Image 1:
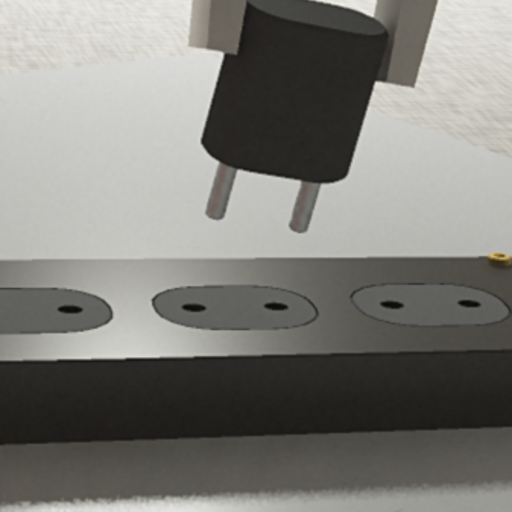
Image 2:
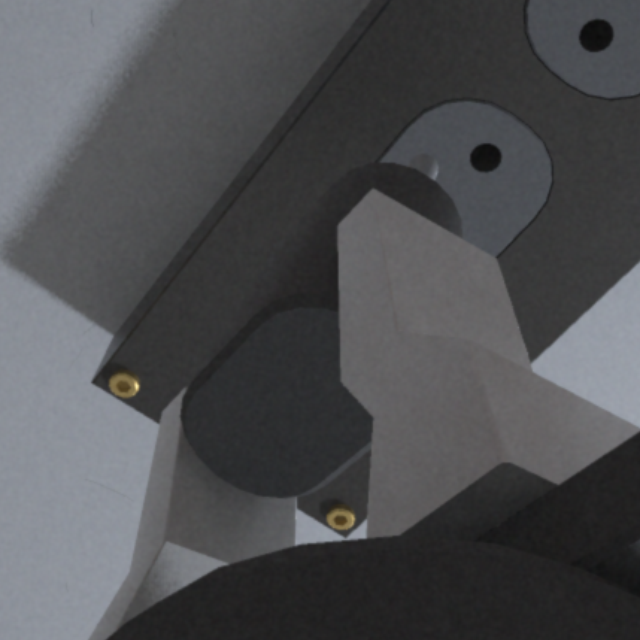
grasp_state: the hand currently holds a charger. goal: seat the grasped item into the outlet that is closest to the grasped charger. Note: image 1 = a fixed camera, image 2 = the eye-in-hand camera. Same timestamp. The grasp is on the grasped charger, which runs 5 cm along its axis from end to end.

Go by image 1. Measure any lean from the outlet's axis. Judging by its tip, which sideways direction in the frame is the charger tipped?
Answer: Left

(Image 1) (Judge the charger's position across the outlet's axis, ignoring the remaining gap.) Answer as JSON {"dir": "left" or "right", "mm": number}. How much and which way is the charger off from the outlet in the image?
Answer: {"dir": "right", "mm": 3.2}

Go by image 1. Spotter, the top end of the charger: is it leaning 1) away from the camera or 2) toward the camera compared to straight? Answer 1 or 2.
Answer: 2

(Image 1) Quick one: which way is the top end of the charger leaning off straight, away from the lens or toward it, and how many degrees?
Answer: Toward the lens, 5.5°

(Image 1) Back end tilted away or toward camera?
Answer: toward

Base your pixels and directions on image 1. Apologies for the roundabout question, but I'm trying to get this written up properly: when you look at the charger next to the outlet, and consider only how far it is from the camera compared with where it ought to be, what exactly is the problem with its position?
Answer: It's too close to the camera
